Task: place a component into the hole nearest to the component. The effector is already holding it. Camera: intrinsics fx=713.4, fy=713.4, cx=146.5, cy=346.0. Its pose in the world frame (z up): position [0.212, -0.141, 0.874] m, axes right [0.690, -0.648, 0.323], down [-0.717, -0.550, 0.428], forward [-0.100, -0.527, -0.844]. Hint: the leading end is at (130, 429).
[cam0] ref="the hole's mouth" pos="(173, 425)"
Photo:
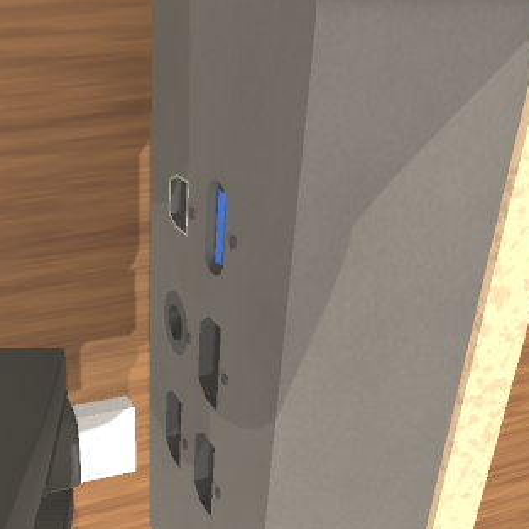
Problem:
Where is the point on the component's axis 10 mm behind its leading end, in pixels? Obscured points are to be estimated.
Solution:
(81, 438)
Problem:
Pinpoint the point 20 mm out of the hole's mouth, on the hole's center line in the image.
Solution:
(76, 443)
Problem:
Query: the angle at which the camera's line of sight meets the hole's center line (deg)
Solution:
72°
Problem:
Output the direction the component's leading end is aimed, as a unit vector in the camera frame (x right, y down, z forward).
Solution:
[0.95, -0.15, 0.28]
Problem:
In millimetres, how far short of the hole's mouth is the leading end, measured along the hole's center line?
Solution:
8.7 mm
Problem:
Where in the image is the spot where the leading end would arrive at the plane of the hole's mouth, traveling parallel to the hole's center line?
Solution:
(170, 422)
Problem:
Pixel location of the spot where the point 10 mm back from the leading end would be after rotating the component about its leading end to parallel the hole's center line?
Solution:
(81, 438)
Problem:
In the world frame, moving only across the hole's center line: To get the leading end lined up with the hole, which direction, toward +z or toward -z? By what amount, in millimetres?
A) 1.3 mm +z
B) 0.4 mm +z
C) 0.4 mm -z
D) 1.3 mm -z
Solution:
A
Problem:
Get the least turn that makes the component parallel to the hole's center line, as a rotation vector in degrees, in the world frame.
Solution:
[0, 0, -1]
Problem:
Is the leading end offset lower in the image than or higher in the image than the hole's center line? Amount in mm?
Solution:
higher, 0.8 mm
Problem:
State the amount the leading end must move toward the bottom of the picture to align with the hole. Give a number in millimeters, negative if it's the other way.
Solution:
0.8
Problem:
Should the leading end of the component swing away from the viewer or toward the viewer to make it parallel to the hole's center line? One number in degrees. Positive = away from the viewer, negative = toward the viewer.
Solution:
1
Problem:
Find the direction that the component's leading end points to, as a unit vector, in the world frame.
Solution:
[0.73, -0.68, 0.01]
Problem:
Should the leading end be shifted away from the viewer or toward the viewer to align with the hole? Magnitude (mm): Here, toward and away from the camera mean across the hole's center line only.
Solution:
toward, 1.0 mm
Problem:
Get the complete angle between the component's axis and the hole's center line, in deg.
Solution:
1°
